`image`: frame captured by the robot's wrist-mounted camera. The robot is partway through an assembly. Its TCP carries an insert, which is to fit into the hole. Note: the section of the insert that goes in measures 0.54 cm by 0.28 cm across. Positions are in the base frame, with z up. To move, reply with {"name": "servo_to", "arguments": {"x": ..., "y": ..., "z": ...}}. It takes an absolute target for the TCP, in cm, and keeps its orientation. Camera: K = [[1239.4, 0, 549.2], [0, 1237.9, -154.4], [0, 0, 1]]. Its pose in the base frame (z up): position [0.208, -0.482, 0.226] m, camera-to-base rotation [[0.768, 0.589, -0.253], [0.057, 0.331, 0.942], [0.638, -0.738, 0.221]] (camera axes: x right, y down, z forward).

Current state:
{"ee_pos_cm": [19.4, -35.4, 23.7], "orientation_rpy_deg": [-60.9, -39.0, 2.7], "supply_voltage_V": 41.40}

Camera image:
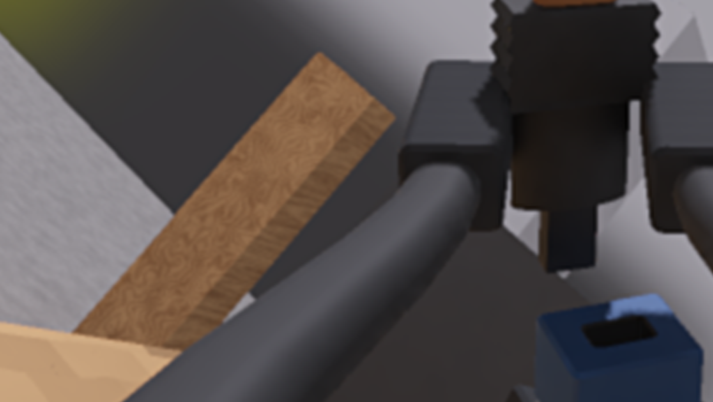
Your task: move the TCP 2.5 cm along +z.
{"name": "servo_to", "arguments": {"x": 19.4, "y": -35.4, "z": 26.2}}

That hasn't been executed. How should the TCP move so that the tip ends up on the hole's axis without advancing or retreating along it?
{"name": "servo_to", "arguments": {"x": 20.1, "y": -36.2, "z": 23.6}}
